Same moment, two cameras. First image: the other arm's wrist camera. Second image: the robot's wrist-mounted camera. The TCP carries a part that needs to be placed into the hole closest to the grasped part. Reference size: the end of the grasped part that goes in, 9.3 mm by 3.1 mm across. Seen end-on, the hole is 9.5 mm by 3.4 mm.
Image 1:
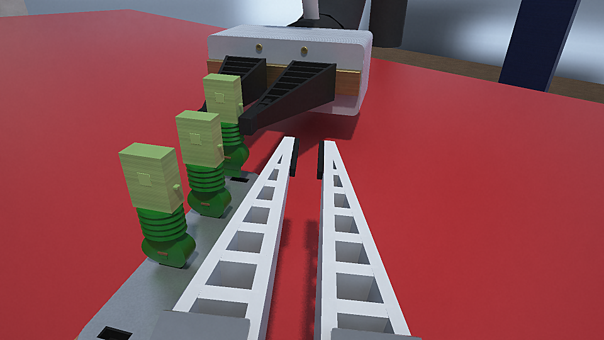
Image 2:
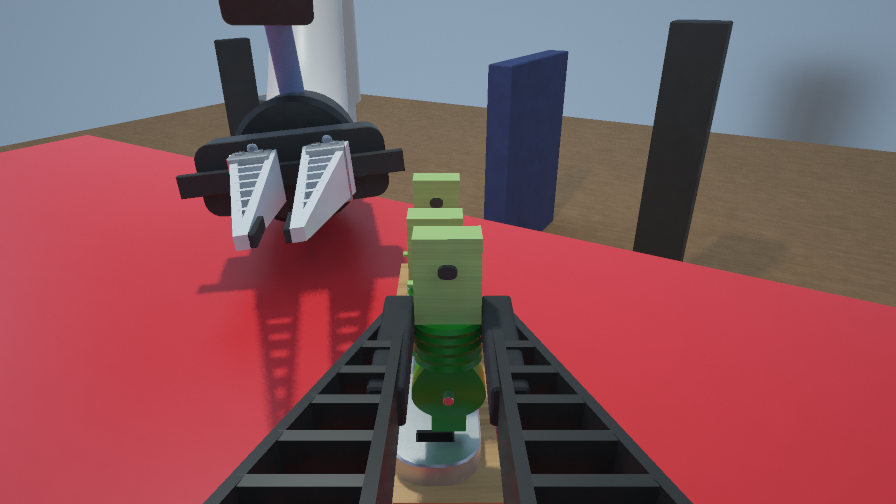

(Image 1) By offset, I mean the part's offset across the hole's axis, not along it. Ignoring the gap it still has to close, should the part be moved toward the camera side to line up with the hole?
Yes
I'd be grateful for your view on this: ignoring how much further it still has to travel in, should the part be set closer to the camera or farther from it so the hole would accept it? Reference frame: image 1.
closer
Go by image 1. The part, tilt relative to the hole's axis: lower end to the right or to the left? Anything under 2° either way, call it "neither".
neither
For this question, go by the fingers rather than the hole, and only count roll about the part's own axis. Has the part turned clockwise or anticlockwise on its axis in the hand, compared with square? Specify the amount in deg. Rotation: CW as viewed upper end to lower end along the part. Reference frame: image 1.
0°
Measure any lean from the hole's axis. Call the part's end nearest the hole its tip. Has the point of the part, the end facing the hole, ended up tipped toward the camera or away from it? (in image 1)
Away from it
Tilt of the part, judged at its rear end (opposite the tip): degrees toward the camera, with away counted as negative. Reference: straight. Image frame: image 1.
2°
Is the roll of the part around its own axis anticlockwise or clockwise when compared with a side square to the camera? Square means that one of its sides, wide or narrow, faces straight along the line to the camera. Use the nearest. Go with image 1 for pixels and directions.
clockwise
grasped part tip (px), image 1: (232, 175)
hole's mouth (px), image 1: (239, 179)
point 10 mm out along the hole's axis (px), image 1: (238, 164)
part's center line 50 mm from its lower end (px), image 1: (223, 90)
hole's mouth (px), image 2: (435, 435)
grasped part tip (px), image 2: (448, 427)
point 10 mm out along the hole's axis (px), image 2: (434, 407)
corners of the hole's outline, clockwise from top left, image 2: (418, 431), (452, 431), (452, 440), (417, 440)
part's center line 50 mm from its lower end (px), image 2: (447, 259)
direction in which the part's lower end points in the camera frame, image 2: [0.01, 0.92, 0.39]
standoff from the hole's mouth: 3 mm
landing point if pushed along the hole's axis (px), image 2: (448, 434)
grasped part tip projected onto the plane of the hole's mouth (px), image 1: (233, 178)
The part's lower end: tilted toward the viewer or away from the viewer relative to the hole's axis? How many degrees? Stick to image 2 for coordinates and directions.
toward, 3°
